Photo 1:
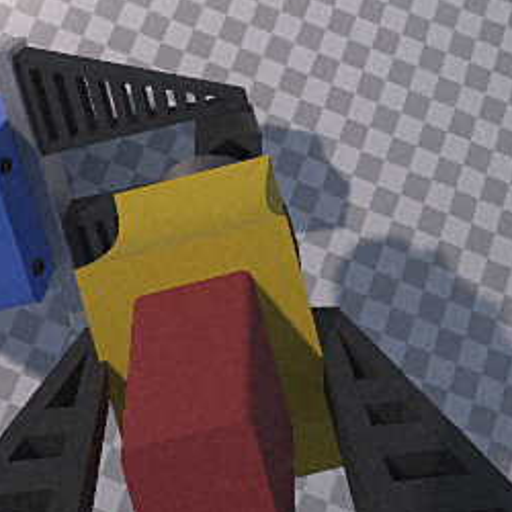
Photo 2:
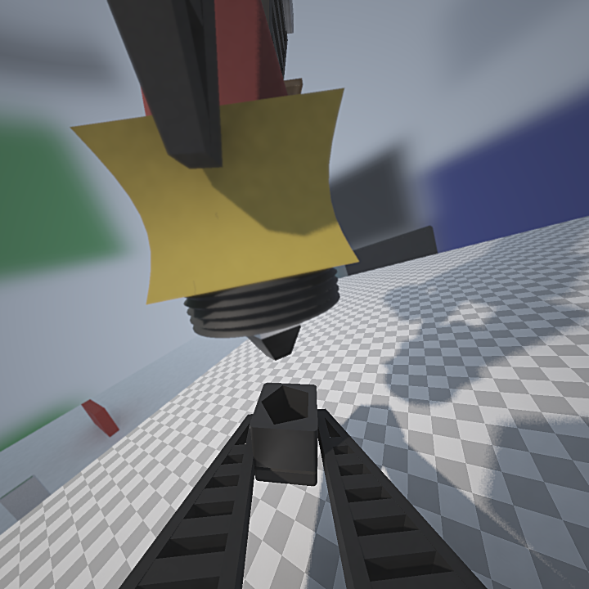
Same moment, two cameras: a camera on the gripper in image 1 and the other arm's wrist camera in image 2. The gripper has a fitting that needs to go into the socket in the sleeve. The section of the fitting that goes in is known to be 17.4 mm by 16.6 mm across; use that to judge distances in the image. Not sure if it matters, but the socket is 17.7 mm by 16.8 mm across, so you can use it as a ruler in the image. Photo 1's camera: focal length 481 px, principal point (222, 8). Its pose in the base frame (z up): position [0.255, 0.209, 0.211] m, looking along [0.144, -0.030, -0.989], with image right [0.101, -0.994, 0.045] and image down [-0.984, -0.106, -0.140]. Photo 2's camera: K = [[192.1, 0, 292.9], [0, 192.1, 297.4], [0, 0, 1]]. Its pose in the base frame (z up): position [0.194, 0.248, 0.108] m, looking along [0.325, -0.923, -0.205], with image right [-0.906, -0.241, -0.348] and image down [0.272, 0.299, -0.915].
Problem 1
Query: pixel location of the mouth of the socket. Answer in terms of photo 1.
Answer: (229, 166)
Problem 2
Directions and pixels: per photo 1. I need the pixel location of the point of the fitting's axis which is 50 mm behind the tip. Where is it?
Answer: (213, 362)
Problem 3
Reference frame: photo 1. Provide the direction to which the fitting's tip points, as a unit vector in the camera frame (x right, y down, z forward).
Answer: [0.00, -0.04, 1.00]
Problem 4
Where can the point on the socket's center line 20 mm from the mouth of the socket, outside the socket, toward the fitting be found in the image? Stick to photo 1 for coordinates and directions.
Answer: (235, 205)
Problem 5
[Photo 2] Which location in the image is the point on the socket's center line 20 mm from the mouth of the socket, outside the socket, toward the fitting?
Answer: (284, 352)
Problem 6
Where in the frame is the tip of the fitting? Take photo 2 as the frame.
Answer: (279, 352)
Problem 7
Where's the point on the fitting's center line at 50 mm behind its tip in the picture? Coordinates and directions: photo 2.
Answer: (234, 161)
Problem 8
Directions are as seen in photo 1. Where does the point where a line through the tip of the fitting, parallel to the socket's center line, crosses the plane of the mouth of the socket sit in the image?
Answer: (213, 164)
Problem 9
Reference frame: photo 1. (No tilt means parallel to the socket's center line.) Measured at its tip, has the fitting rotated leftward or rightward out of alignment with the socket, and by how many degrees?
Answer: Rightward, 2.6°
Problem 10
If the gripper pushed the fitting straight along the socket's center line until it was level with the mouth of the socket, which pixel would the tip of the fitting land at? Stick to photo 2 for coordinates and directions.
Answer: (282, 414)
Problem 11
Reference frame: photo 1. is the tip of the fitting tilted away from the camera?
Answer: yes
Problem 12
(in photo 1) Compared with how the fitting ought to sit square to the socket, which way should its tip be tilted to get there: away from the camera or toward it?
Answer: Toward it
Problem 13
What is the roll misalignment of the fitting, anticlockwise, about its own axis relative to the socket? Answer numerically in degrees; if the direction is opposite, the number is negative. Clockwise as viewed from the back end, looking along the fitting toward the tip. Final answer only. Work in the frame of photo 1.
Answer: 12.1
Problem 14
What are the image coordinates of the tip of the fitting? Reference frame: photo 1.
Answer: (217, 210)
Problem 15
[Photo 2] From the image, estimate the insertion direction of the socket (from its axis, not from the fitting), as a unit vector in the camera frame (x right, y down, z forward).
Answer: [0.03, 0.97, 0.25]
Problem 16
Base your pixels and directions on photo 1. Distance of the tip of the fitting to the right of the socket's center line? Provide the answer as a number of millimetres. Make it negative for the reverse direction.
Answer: -5
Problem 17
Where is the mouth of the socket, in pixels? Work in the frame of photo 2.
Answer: (286, 403)
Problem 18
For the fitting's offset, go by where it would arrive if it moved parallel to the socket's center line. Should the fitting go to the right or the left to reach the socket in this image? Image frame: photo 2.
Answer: The right
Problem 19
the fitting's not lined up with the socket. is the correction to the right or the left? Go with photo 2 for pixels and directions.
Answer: to the right
